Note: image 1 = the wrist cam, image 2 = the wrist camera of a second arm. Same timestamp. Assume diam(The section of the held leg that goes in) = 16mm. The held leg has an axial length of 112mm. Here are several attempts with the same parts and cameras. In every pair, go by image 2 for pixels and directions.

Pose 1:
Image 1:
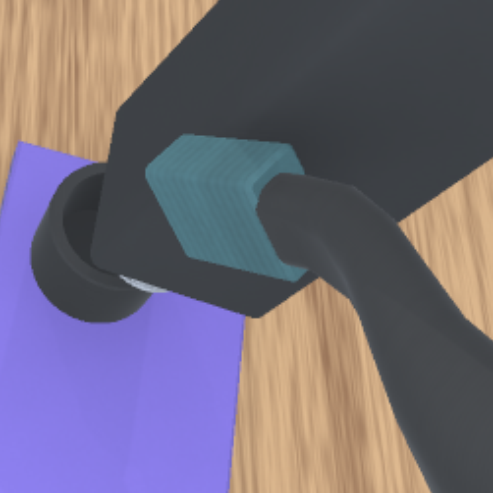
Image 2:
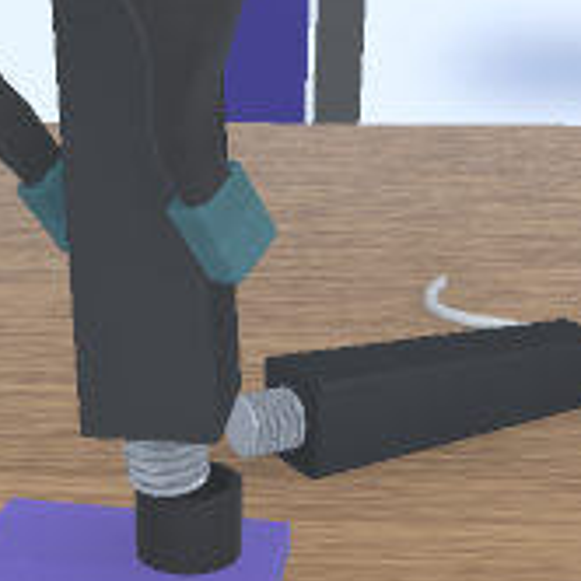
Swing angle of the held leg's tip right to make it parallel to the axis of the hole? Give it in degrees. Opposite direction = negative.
-2.4
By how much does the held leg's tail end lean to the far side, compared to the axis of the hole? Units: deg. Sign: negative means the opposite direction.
-6.1
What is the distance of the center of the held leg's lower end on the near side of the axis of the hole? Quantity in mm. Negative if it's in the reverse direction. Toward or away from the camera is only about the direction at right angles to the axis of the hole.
3.9
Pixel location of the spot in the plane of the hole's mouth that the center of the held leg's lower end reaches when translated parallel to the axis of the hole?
[168, 487]

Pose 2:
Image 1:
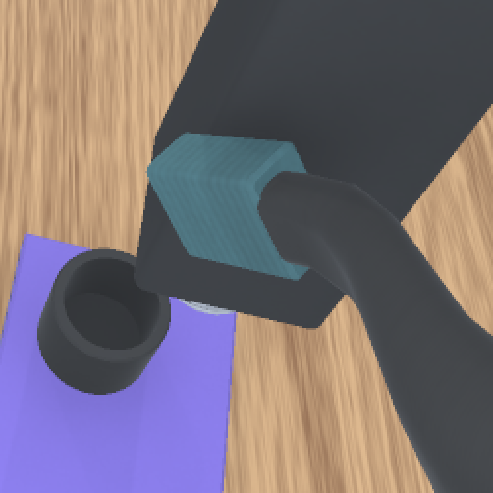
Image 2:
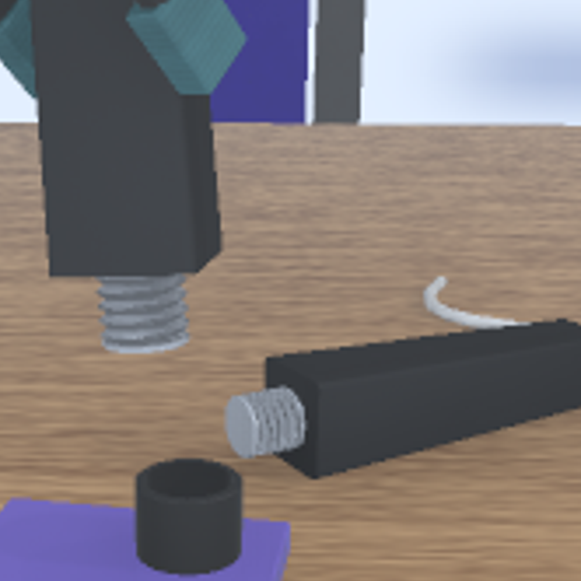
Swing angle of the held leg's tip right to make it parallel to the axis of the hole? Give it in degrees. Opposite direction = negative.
-3.4
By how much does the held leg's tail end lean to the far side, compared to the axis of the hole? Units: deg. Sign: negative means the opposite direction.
3.5
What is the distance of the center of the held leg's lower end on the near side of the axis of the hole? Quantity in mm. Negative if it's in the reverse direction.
7.5
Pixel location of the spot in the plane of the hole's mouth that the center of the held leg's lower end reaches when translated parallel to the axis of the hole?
[149, 496]

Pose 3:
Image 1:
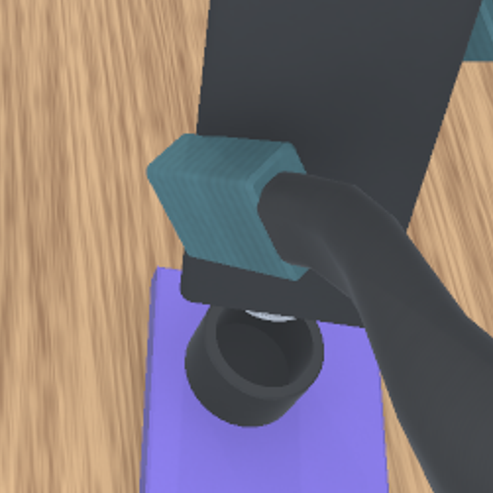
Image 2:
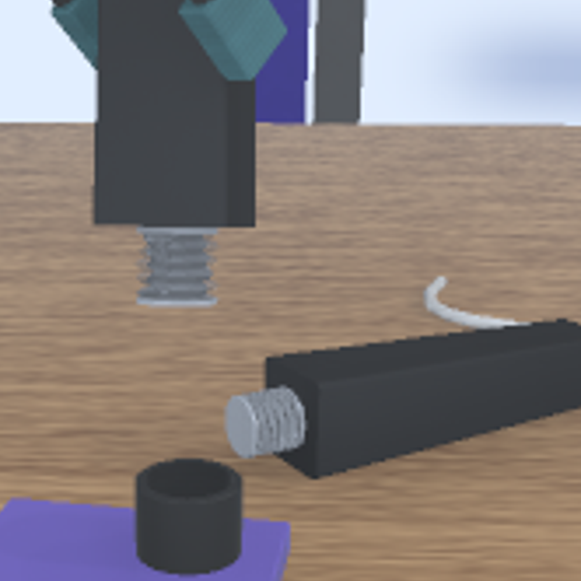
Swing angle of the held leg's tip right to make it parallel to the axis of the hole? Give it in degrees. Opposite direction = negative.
1.0
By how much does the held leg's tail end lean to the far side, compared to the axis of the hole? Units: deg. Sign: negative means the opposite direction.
11.3
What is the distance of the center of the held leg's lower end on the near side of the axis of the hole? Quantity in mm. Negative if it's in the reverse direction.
-8.4
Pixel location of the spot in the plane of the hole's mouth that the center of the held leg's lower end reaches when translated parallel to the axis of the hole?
[178, 461]

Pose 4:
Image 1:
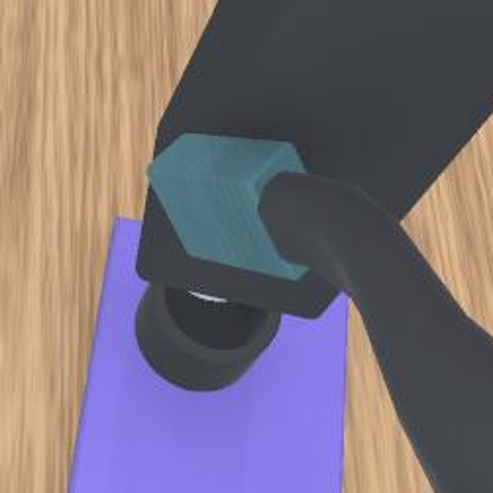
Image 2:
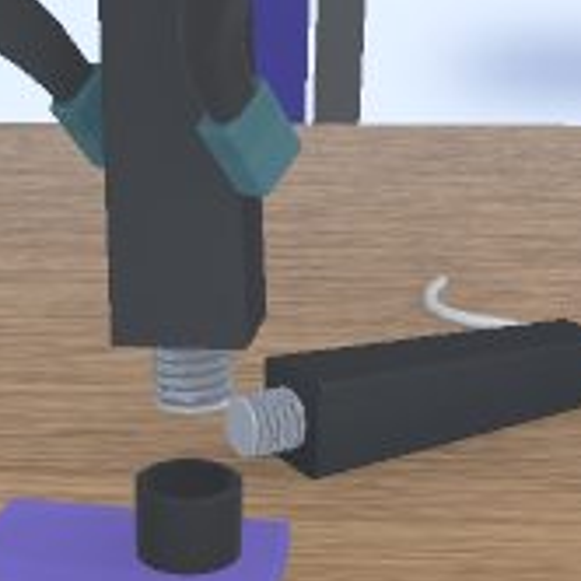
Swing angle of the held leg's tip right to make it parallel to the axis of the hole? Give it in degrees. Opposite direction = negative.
-2.1
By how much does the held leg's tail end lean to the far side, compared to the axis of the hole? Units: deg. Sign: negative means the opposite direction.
0.5
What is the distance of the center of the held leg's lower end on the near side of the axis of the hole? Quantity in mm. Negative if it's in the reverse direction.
-4.1
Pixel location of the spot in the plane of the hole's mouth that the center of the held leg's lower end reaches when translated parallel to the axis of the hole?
[195, 470]

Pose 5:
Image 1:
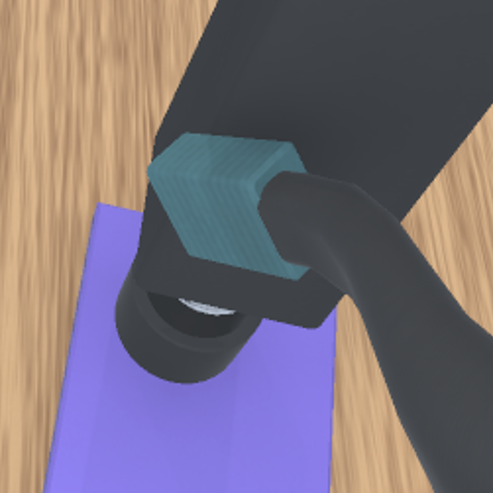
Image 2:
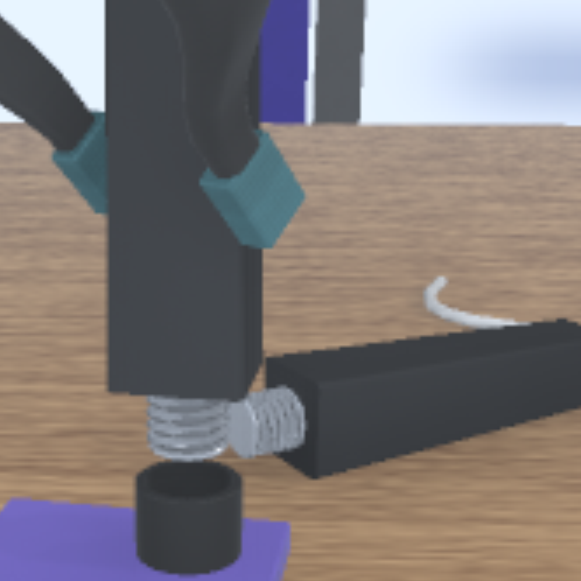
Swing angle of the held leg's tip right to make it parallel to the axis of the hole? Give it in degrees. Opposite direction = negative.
0.0
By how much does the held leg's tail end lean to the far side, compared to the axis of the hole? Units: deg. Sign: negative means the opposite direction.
0.0
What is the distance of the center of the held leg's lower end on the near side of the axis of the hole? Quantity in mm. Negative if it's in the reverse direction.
0.0
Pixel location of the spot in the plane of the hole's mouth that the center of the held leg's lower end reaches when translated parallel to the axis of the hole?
[188, 479]

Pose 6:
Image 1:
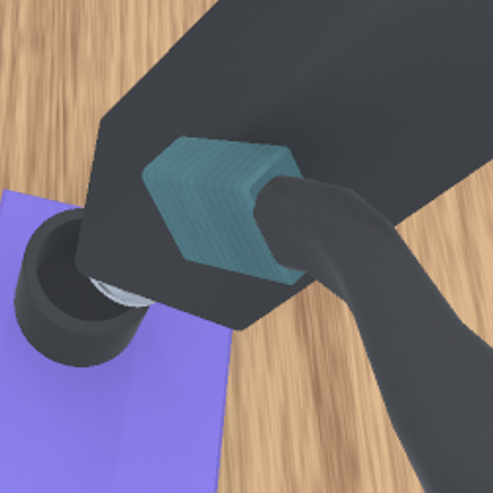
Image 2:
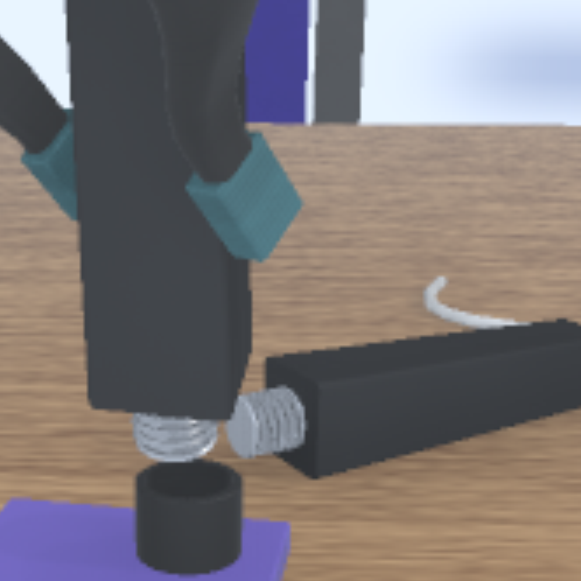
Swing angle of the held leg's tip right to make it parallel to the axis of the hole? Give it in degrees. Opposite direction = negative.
-1.3
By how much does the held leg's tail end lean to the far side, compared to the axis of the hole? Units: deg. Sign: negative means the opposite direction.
-15.1
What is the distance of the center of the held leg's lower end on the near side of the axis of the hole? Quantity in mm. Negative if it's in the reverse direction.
3.7
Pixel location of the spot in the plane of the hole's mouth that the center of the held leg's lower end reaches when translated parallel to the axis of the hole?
[176, 487]
